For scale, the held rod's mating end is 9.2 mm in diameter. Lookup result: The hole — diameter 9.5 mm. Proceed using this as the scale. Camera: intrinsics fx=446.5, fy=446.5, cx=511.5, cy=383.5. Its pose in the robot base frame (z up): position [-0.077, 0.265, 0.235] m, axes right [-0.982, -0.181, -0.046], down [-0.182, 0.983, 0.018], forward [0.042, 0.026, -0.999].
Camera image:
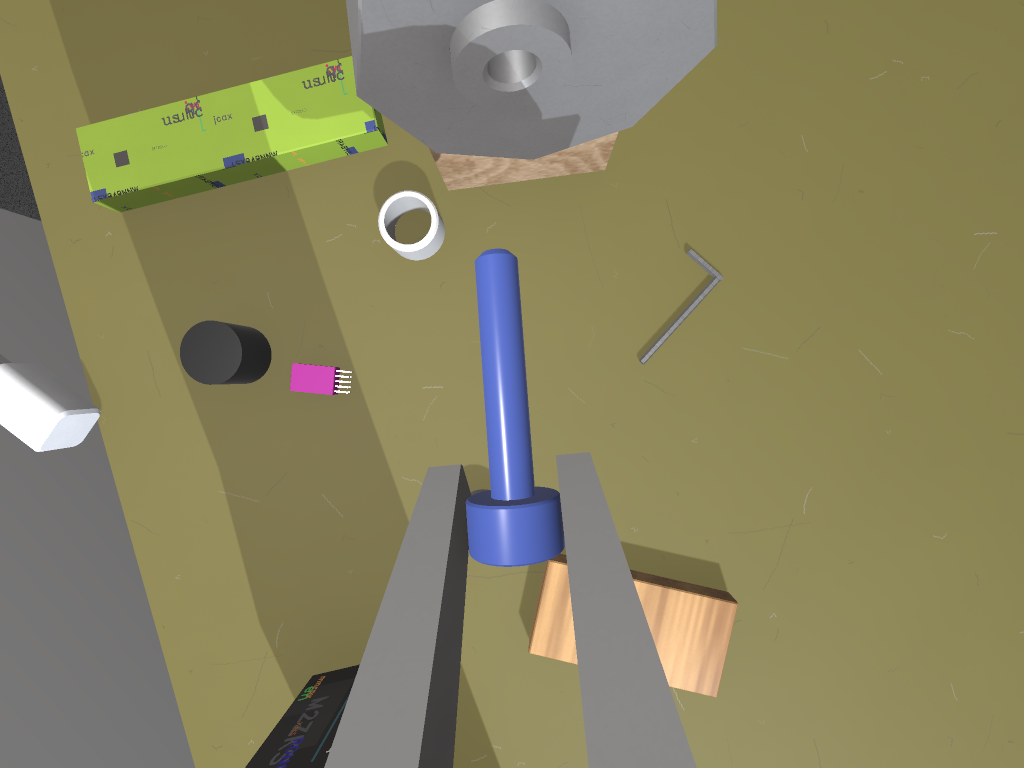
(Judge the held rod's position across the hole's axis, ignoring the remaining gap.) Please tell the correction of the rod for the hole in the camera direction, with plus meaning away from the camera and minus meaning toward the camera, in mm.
-8.7 mm
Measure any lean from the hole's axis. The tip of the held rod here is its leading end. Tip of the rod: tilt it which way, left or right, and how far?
2° to the left
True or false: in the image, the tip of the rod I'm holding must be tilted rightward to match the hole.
False
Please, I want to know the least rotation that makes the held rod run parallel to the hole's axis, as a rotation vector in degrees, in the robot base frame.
[-3, -1, 2]
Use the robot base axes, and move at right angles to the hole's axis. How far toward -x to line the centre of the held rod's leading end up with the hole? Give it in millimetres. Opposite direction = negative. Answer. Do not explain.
7.2
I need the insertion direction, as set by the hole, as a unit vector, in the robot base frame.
[0.29, -0.96, 0.00]
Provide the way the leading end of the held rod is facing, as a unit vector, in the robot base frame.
[0.25, -0.97, -0.06]
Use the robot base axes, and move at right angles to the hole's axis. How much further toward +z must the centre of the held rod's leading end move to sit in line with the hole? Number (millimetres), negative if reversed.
8.6
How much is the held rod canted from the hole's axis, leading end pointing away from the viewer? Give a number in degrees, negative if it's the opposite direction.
3
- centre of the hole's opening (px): (512, 72)
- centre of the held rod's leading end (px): (495, 253)
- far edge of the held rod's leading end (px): (496, 258)
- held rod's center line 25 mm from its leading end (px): (504, 369)
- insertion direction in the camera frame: [-0.11, -0.99, -0.01]
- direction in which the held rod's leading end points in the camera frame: [-0.07, -1.00, 0.04]
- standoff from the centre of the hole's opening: 31.8 mm
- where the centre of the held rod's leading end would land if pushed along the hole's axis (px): (479, 104)
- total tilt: 4 degrees
